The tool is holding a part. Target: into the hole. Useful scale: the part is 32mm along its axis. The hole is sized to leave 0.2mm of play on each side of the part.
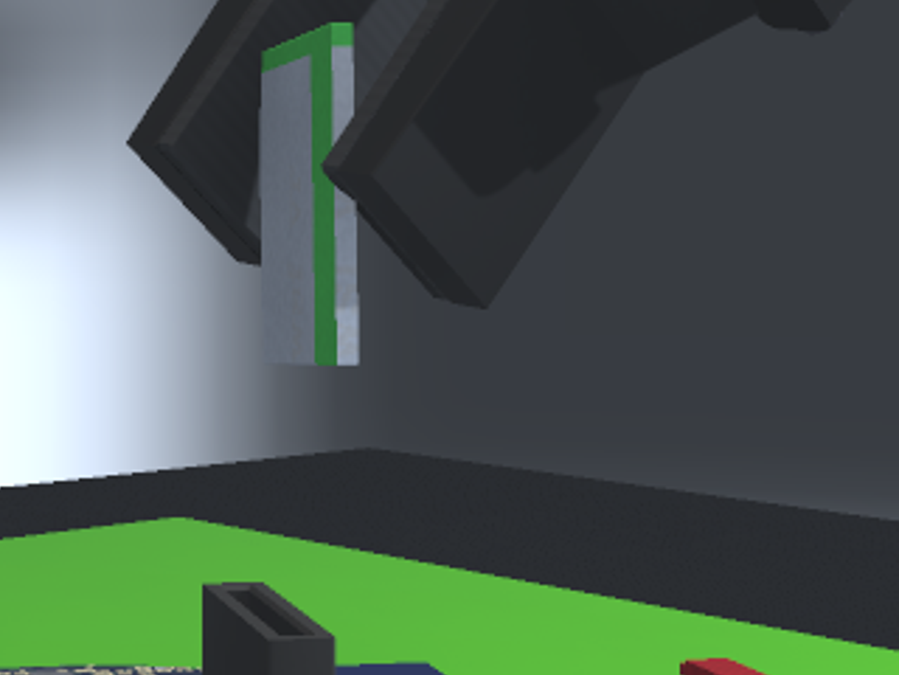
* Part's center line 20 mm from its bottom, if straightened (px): [308, 158]
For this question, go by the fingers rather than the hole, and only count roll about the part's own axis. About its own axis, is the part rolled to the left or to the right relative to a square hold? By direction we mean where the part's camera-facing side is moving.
Left
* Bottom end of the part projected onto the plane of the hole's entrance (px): [308, 605]
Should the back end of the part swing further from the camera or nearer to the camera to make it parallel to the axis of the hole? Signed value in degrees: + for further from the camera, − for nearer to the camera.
-4.4
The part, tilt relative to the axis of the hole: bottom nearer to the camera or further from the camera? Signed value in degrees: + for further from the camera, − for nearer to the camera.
-4.4
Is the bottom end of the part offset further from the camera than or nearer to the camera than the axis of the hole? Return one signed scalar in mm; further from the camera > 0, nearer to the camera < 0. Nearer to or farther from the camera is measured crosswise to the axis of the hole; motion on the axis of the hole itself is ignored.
2
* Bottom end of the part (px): [308, 365]
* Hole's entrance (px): [265, 608]
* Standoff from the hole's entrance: 23 mm
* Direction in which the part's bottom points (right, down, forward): [0.01, 0.99, -0.14]
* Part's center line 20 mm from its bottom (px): [305, 159]
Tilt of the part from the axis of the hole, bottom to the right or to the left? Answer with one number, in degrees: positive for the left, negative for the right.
-0.9
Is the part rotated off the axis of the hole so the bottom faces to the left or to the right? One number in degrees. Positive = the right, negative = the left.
0.9
